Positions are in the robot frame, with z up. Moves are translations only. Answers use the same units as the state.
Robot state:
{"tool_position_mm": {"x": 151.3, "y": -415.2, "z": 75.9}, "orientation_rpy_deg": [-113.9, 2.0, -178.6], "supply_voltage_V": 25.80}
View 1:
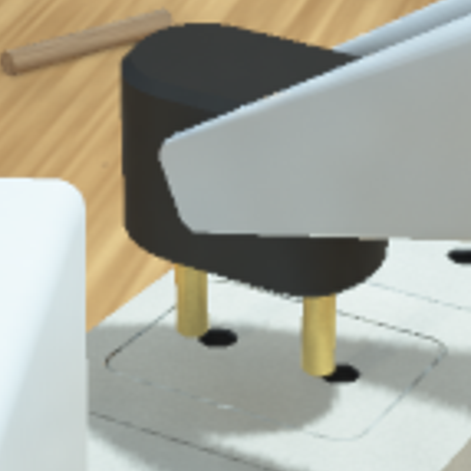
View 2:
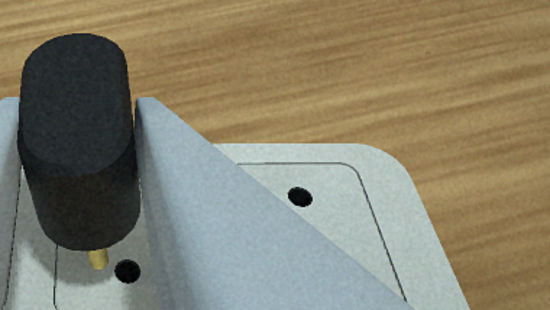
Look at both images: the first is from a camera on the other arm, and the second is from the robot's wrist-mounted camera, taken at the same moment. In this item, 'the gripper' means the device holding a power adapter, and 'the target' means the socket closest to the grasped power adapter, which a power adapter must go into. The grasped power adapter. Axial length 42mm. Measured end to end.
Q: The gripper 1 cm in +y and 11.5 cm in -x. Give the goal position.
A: {"x": 36.3, "y": -405.2, "z": 75.9}

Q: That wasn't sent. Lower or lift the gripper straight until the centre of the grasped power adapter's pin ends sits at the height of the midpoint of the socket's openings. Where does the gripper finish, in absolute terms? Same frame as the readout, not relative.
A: {"x": 151.3, "y": -415.2, "z": 72.1}

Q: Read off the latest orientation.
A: [-113.9, 2.0, -178.6]
